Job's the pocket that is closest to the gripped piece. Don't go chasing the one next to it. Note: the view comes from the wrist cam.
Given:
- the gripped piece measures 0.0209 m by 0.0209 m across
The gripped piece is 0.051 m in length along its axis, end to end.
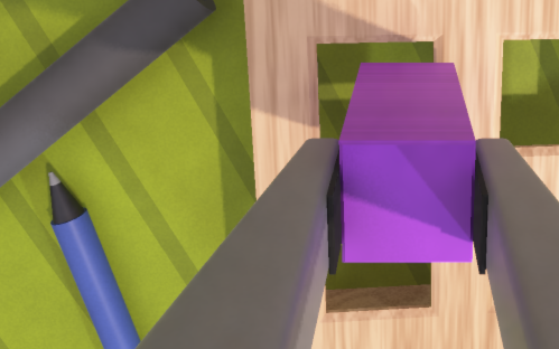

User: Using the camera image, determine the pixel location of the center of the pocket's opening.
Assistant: (376, 100)

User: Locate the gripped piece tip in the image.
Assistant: (407, 106)

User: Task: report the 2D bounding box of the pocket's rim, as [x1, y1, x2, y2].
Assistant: [316, 42, 434, 156]

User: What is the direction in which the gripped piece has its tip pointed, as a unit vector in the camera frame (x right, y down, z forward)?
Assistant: [0.00, -0.26, 0.97]

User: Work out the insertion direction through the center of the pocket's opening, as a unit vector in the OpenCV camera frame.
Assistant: [-0.09, -0.26, 0.96]

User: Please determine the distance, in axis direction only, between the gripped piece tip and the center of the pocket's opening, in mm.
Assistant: 4.9

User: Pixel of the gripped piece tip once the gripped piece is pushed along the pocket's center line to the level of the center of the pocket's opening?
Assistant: (405, 100)

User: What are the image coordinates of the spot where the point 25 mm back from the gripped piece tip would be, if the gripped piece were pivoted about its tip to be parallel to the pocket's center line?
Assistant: (419, 145)

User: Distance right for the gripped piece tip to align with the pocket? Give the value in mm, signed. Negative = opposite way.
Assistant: -6.6

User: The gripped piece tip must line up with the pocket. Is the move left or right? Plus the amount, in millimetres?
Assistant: 6.6 mm left

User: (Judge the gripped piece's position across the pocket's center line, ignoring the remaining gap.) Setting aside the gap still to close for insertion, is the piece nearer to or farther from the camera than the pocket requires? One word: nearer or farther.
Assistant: farther

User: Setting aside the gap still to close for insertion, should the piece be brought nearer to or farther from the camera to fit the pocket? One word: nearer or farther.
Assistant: nearer

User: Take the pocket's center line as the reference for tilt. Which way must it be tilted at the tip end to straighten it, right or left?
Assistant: left

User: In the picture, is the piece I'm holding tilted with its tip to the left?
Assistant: No
